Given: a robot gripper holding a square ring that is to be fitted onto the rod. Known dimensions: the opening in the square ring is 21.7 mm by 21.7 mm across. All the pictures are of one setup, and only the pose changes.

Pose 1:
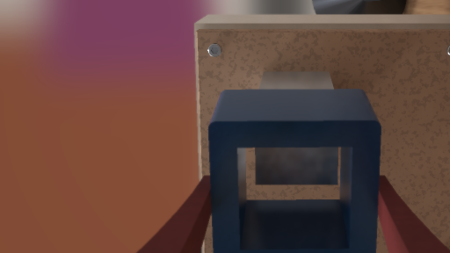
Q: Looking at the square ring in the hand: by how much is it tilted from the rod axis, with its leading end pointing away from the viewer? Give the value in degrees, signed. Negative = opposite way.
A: -4
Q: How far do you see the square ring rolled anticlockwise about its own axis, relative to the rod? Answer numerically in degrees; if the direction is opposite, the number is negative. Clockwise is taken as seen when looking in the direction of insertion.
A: 0
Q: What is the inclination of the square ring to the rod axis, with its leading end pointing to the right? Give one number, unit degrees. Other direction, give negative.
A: -1
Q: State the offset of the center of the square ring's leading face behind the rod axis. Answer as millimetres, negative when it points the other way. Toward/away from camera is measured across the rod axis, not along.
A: 2
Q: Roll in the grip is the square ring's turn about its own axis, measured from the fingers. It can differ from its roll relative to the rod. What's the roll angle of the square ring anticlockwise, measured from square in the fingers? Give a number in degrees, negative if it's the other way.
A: 0
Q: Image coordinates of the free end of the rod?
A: [296, 145]

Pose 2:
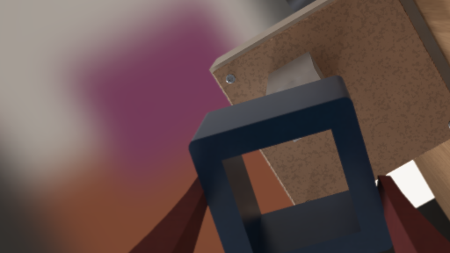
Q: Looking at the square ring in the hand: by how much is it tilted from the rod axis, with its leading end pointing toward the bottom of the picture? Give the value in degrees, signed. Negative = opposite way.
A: -1
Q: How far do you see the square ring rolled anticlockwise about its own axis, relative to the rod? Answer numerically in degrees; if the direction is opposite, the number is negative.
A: -14
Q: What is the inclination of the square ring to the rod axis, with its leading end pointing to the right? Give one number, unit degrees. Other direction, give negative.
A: 1
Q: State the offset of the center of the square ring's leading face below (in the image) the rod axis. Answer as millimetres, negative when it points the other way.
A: -4
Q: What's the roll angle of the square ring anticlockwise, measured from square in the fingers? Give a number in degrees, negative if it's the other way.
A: 17
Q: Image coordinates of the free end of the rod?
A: [304, 105]

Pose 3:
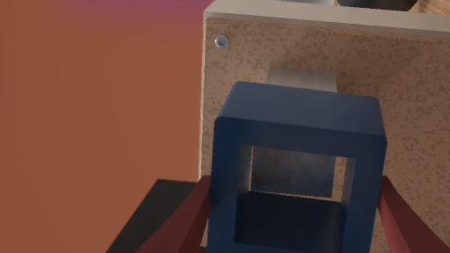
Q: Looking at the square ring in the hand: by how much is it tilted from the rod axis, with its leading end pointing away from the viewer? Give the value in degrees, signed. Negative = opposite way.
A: -1
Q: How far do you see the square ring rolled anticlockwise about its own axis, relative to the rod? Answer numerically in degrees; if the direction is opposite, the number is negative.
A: -1
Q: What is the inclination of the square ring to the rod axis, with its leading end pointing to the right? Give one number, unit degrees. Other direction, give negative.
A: 1
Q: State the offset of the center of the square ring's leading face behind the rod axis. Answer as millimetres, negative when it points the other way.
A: -1
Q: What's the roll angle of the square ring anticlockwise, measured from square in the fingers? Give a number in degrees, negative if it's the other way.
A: -6
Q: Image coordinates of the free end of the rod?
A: [294, 157]

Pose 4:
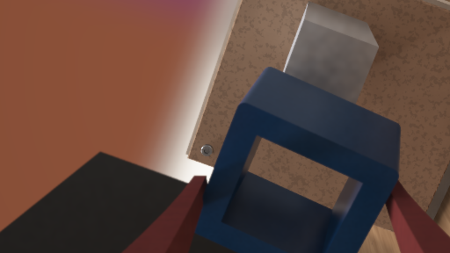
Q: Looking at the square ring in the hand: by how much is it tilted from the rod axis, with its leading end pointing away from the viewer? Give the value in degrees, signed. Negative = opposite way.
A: -7
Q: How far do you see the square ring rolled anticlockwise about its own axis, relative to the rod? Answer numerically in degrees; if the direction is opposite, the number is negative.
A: -2
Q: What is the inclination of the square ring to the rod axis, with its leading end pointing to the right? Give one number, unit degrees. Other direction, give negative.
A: 8
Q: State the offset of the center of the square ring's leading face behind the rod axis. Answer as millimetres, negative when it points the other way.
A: 17
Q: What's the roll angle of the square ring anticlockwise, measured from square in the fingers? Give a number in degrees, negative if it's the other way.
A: -22
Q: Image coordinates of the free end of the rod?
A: [327, 69]

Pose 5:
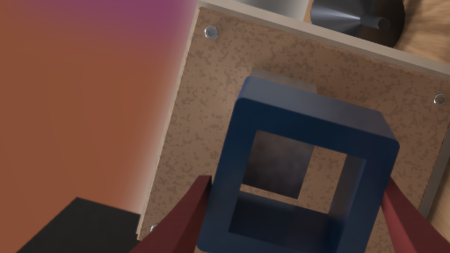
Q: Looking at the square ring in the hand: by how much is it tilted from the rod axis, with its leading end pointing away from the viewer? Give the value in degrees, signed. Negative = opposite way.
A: 0
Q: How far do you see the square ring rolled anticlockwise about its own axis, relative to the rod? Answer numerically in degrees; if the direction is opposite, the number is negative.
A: 1
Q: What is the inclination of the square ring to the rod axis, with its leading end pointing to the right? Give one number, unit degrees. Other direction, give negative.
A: 0
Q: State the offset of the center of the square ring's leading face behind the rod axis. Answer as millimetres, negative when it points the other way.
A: 2
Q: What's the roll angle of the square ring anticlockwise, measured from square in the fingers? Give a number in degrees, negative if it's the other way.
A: -16
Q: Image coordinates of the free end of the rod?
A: [269, 150]

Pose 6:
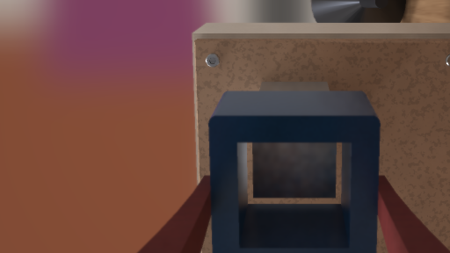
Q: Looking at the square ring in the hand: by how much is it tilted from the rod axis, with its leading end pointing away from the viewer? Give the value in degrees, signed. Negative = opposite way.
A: 0
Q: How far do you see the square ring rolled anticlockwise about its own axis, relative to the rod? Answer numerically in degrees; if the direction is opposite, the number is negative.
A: 0
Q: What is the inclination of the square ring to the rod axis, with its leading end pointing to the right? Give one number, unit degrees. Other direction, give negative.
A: 0
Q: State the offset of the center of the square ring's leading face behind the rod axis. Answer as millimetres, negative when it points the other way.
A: 0
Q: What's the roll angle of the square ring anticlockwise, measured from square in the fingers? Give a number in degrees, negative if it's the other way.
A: 0
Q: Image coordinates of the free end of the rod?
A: [294, 158]

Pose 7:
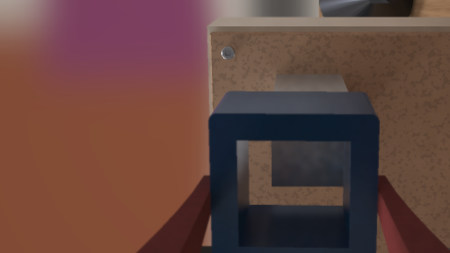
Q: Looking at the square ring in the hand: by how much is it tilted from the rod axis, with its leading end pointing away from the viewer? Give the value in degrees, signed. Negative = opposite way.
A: 1
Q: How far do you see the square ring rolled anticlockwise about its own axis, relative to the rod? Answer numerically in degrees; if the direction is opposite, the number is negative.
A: 0
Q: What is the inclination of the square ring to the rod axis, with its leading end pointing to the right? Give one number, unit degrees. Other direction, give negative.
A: 1
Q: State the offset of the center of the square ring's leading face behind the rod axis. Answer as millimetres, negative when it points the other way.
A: 2
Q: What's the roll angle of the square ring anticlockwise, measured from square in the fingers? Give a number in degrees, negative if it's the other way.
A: 0
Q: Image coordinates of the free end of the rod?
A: [312, 147]

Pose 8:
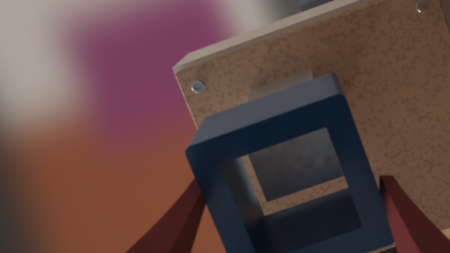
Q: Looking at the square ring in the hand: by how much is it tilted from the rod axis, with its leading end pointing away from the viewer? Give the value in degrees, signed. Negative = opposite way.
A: 0
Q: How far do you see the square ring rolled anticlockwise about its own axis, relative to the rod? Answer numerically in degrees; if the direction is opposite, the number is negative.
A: 0
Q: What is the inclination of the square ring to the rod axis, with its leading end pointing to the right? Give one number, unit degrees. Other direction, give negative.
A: 0
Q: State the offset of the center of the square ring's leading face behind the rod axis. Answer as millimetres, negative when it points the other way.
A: 1
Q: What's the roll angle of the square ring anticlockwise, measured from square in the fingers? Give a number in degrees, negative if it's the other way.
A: 20
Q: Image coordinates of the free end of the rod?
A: [291, 152]
